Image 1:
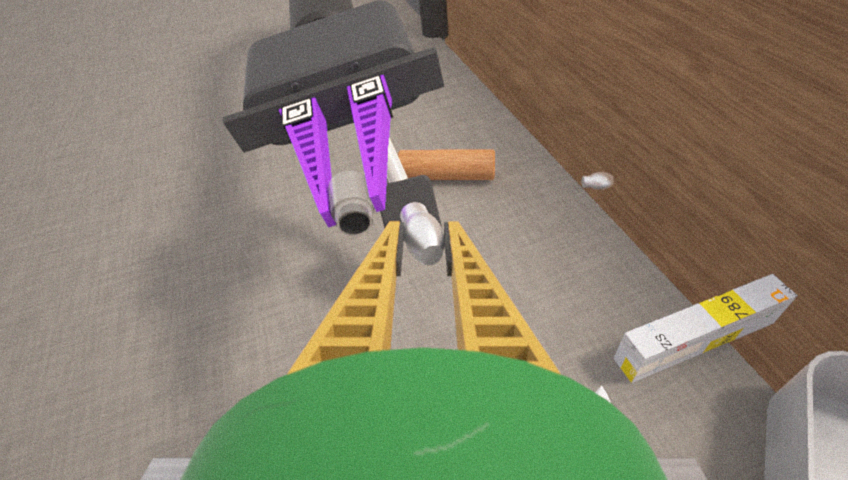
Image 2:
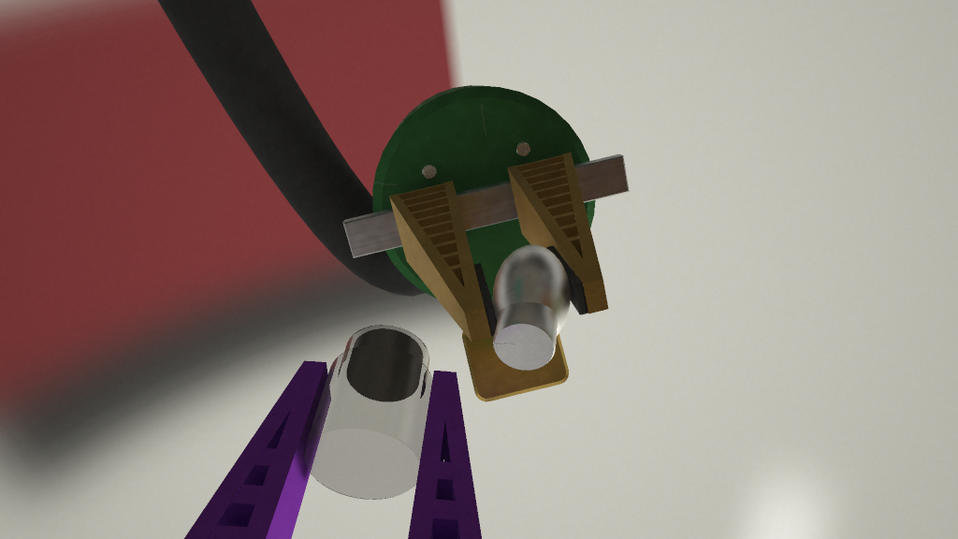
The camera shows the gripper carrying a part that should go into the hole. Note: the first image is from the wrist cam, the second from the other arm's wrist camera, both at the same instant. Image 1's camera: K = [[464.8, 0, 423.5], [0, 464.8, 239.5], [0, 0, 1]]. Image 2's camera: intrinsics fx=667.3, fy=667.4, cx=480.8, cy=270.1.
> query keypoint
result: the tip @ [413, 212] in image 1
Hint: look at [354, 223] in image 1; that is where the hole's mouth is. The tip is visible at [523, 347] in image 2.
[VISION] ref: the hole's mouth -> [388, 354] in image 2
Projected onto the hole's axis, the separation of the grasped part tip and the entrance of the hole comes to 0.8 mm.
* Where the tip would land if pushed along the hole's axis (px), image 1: [412, 211]
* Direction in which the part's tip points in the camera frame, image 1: [-0.28, -0.64, 0.72]
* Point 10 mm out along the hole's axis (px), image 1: [357, 241]
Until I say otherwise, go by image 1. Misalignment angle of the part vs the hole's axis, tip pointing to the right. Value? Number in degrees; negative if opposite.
-5
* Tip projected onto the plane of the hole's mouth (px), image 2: [523, 350]
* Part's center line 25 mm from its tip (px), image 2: [535, 272]
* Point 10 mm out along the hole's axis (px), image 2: [396, 317]
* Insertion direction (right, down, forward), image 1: [-0.21, -0.73, 0.66]
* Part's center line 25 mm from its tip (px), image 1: [430, 252]
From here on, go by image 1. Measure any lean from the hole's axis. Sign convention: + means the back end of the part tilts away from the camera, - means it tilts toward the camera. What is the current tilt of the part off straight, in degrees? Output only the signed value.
-5
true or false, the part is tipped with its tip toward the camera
false
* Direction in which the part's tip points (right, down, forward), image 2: [-0.15, 0.54, -0.83]
